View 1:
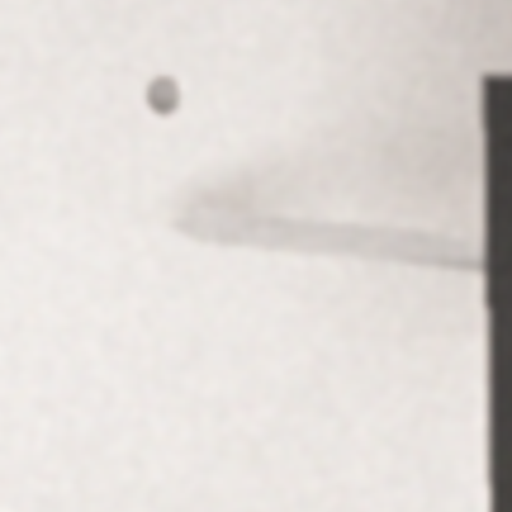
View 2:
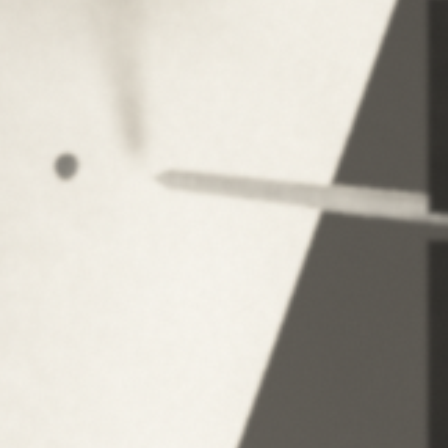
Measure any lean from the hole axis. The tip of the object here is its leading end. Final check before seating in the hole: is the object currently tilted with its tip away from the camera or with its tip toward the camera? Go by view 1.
It is tilted with its tip 4.4° toward the camera.
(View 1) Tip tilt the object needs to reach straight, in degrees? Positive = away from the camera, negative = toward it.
+4.4°
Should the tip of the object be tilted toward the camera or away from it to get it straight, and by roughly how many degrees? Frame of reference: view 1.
Away from the camera, 4.4°
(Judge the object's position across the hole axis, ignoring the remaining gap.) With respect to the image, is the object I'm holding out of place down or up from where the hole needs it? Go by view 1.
down
